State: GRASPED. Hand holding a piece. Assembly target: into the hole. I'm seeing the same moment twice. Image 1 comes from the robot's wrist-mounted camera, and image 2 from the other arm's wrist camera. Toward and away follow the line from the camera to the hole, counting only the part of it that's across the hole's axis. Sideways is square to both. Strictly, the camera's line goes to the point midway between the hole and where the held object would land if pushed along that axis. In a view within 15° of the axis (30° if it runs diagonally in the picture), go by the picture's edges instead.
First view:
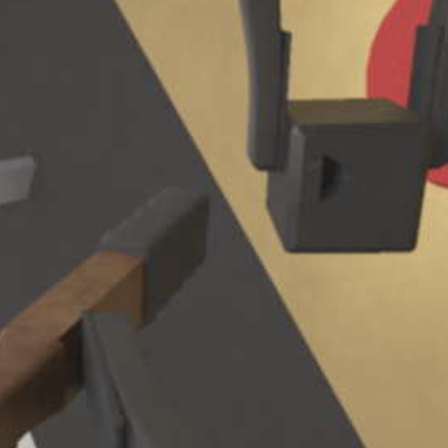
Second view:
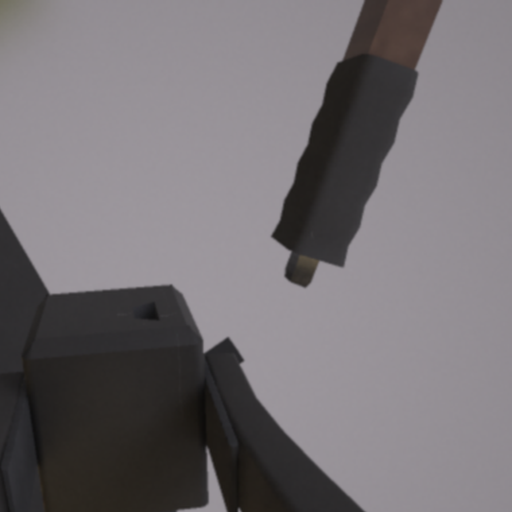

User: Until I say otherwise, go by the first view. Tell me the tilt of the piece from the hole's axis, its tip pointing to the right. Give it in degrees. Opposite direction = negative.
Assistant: 19

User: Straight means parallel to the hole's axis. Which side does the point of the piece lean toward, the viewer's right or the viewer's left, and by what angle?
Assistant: The viewer's right, 19°
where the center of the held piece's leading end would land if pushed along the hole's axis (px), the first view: [192, 218]
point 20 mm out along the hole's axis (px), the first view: [353, 207]

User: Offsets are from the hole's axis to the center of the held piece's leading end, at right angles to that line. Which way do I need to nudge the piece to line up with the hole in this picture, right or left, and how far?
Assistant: Right, 29.8 mm

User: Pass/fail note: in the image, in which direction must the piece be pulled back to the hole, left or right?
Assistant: Right
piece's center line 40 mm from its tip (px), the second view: [377, 61]
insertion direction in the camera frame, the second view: [0.05, 0.94, 0.34]
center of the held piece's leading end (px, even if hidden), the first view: [192, 219]
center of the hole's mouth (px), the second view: [145, 311]
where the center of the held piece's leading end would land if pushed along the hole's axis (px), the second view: [293, 284]
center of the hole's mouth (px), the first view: [331, 178]
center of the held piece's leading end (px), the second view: [293, 281]

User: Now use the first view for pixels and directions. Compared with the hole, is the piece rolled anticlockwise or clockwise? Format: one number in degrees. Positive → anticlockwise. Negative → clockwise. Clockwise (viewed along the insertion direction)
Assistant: -3
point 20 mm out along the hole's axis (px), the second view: [137, 193]

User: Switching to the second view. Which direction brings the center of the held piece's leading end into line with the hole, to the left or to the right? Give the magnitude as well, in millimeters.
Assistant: left, 26.7 mm

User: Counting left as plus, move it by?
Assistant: 26.7 mm

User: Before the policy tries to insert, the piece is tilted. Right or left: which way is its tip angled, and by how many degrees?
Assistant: Left, 20 degrees
